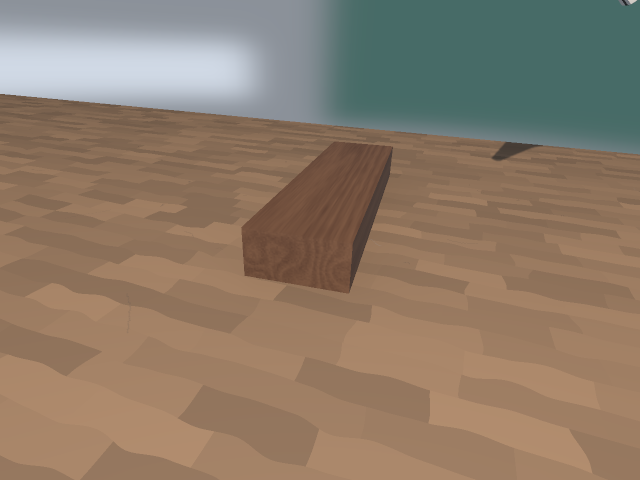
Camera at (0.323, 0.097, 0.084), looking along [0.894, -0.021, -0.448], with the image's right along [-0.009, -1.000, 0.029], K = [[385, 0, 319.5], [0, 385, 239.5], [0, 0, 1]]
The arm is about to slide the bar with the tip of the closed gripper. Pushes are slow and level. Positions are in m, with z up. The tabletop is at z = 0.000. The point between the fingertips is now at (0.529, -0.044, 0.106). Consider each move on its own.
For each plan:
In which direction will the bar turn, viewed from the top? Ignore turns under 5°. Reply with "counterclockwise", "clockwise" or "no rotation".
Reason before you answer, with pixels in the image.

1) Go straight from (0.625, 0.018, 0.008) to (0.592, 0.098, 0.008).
Center of mass: (339, 193)
Path: (413, 156) to (311, 165)
Looking along the push, its line passes 0.066 m right of the center of mass.
Pushing on the right turns it counterclockwise.
Answer: counterclockwise

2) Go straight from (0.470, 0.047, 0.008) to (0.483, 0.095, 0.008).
Center of mass: (339, 193)
Path: (427, 245) to (315, 230)
Looking along the push, its line passes 0.046 m left of the center of mass.
Pushing on the left turns it clockwise.
Answer: clockwise

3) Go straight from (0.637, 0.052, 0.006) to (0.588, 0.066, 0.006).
Center of mass: (339, 193)
Path: (367, 154) to (357, 171)
The line of the push goes through the center of mass.
That leaves almost no lever to turn it.
Answer: no rotation

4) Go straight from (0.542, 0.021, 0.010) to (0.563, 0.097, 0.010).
Center of mass: (339, 193)
Path: (439, 188) to (312, 174)
Looking along the push, its line passes 0.030 m right of the center of mass.
Pushing on the right turns it counterclockwise.
Answer: counterclockwise

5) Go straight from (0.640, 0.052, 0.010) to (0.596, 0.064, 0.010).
Center of mass: (339, 193)
Path: (368, 148) to (359, 162)
The line of the push goes through the center of mass.
That leaves almost no lever to turn it.
Answer: no rotation

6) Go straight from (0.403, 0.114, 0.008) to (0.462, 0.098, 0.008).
Center of mass: (339, 193)
Path: (246, 354) to (309, 252)
Looking along the push, its line passes 0.002 m right of the center of mass.
That leaves almost no lever to turn it.
Answer: no rotation
